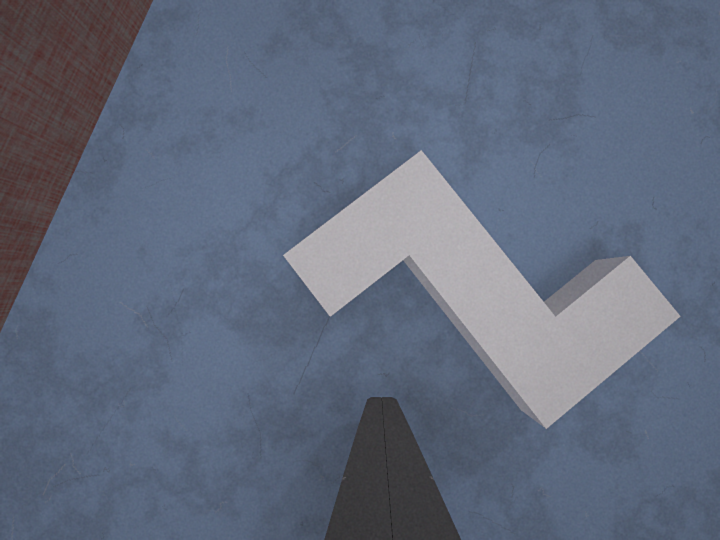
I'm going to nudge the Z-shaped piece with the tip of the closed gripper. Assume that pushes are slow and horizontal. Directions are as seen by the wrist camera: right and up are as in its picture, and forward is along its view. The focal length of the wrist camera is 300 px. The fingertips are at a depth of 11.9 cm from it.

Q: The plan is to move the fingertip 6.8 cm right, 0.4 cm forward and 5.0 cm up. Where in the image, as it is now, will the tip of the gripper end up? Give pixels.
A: [545, 273]

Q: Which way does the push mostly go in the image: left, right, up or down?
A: right

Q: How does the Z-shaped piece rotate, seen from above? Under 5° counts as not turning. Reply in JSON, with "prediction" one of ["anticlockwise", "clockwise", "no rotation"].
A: {"prediction": "anticlockwise"}

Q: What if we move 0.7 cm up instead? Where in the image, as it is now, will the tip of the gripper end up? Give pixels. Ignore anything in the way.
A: [381, 382]

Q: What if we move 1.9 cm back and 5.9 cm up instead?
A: [385, 247]
